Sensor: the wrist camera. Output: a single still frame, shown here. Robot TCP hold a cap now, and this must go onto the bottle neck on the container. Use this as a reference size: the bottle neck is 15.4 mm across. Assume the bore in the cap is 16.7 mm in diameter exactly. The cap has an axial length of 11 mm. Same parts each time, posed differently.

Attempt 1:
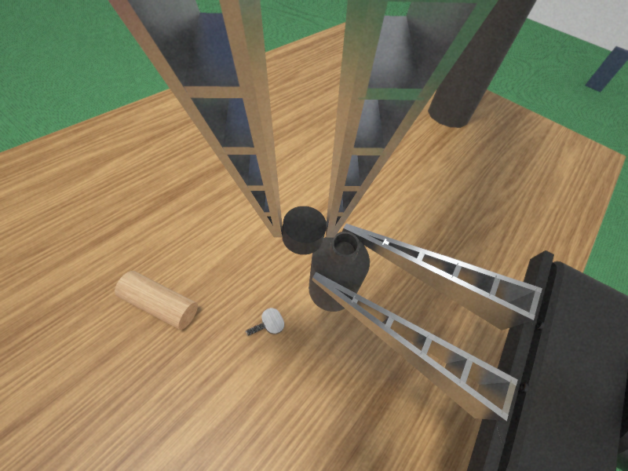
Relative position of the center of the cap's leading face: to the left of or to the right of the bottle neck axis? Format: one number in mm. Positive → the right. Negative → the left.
-22
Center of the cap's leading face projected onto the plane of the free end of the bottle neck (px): [301, 254]

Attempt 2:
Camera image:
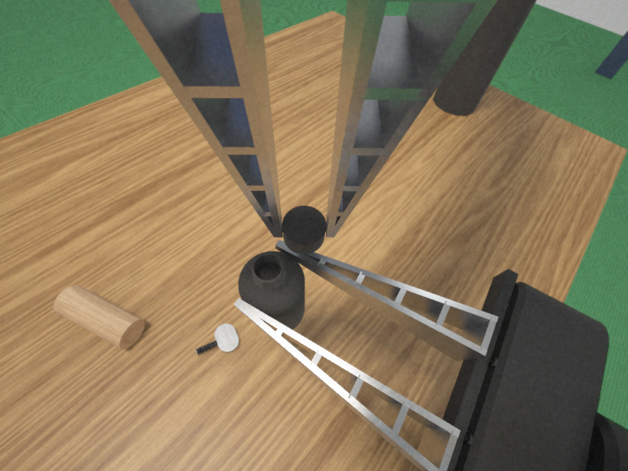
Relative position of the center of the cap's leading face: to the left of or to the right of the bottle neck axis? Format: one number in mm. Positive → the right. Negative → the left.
+18
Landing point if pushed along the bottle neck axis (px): [303, 239]

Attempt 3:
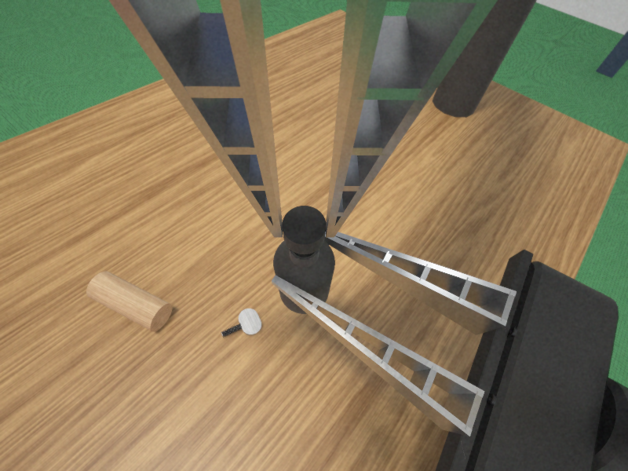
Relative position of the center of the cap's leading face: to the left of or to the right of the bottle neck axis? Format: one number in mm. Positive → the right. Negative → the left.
0
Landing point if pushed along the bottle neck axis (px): [304, 245]

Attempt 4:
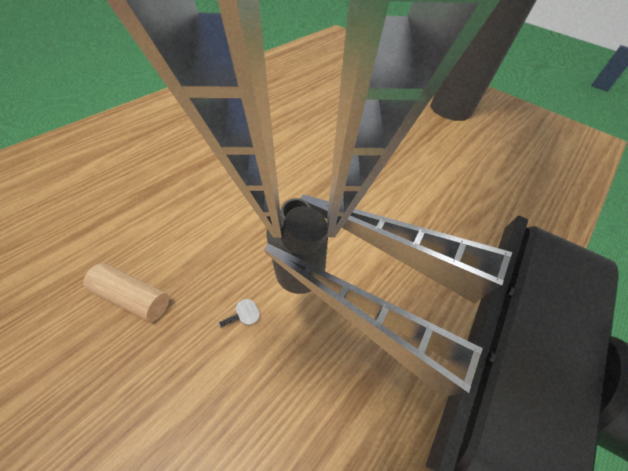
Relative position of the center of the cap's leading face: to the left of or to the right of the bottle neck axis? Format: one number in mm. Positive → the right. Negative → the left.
+1
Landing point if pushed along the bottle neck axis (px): [300, 240]

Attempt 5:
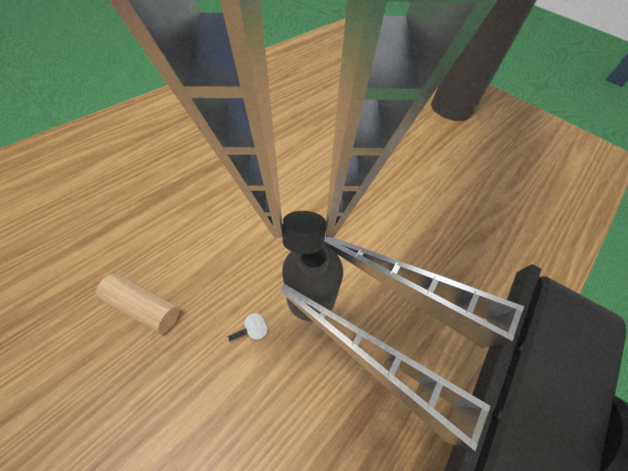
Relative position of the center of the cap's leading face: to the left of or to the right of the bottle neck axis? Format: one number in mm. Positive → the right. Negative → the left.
-5
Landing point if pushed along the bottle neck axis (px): [303, 255]

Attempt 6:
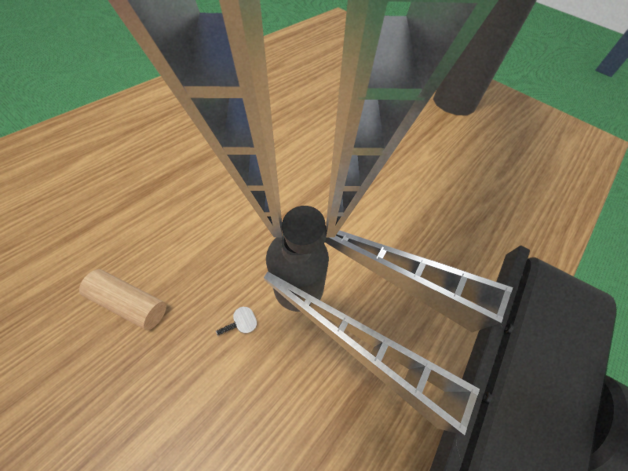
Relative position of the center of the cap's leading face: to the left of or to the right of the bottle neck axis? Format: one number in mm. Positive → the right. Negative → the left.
+4
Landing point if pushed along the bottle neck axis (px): [305, 242]

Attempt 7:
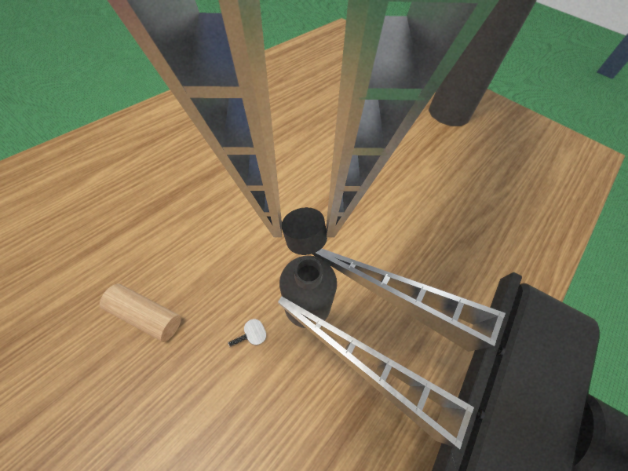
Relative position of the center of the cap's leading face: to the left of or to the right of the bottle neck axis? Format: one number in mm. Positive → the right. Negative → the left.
-1
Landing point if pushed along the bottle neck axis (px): [306, 261]
